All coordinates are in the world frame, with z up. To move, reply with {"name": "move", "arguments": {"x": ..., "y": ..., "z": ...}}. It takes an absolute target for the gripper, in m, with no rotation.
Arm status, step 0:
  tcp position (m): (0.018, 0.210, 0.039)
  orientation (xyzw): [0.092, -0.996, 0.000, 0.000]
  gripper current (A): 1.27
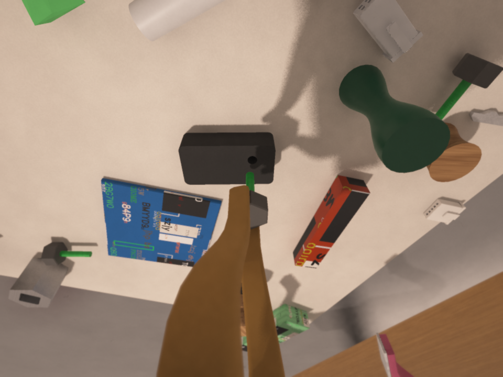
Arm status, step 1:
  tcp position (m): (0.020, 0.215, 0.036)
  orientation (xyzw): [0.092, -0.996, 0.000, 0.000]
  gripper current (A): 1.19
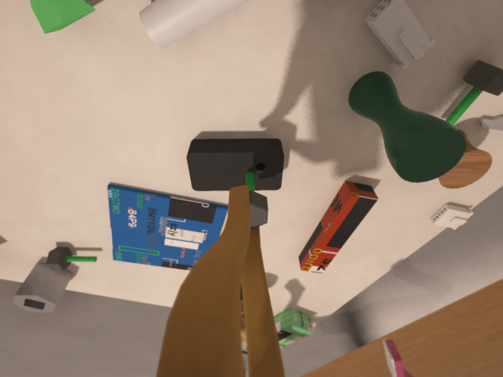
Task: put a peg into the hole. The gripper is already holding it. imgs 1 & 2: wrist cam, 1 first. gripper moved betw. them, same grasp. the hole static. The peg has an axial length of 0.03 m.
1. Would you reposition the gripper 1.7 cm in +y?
{"name": "move", "arguments": {"x": 0.020, "y": 0.232, "z": 0.036}}

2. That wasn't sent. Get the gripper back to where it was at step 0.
{"name": "move", "arguments": {"x": 0.018, "y": 0.210, "z": 0.039}}
